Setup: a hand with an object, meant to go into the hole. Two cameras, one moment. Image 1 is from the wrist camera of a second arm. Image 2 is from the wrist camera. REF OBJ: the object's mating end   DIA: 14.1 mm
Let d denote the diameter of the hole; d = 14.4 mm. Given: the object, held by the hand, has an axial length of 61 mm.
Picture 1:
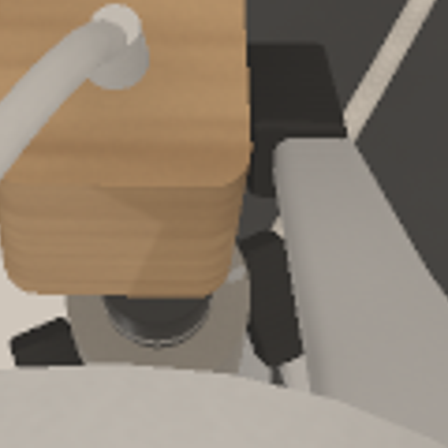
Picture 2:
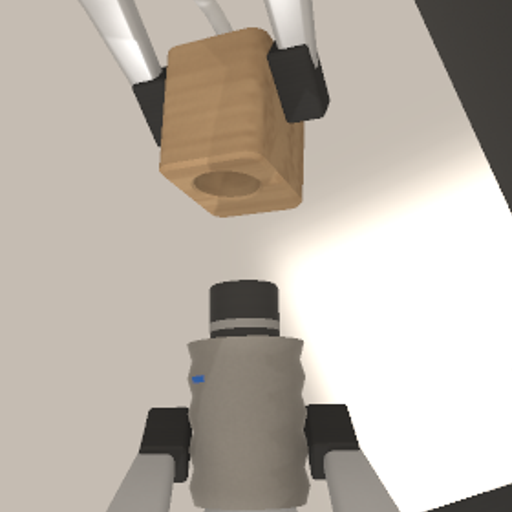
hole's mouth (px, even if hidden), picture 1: (114, 184)
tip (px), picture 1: (156, 265)
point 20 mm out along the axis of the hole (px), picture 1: (114, 253)
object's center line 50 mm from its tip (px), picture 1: (160, 357)
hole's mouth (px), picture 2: (227, 186)
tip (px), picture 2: (243, 287)
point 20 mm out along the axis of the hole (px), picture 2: (222, 275)
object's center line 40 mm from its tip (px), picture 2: (249, 488)
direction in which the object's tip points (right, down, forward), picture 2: [-0.02, -0.98, 0.17]
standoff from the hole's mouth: 22.9 mm
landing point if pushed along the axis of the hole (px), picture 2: (248, 182)
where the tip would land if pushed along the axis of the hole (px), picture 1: (161, 188)
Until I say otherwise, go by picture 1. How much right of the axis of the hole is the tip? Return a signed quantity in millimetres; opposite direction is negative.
+5.0
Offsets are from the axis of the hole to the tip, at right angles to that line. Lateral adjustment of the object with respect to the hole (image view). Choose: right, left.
Left
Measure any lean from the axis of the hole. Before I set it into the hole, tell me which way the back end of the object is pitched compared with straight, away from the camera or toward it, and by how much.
Away from the camera by 5.2°
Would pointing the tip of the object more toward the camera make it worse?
Yes
